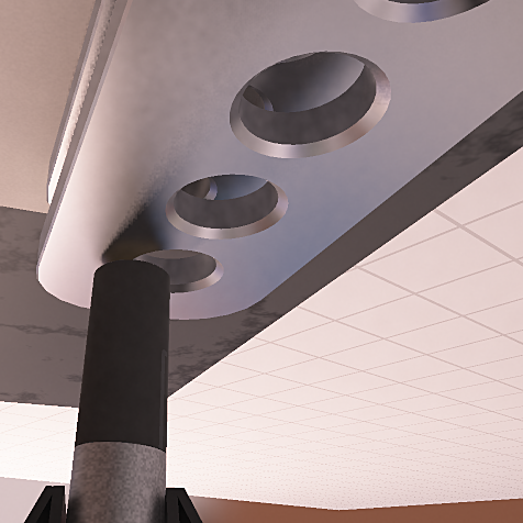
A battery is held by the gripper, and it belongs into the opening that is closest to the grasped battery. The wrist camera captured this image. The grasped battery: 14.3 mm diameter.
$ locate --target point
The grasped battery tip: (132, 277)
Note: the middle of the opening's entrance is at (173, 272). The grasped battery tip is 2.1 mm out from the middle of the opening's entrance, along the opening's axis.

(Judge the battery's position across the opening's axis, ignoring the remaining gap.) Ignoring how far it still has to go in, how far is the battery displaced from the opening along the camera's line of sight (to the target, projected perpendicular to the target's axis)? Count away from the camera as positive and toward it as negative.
-3 mm

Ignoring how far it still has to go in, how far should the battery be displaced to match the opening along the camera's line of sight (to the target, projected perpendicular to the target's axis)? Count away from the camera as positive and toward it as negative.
+3 mm

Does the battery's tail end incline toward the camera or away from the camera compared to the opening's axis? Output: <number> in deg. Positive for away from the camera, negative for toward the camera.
-3

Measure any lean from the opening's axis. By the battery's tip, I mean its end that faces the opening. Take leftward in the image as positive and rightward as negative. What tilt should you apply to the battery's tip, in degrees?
2°

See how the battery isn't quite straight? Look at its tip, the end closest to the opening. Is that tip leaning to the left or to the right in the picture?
Right
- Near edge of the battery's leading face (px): (130, 258)
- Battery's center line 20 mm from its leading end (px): (124, 385)
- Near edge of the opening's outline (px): (175, 252)
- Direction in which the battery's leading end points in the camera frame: [0.06, -0.80, 0.59]
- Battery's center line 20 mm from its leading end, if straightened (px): (129, 386)
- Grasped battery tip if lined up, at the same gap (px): (173, 282)
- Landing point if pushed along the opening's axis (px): (132, 267)
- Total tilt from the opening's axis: 4 degrees
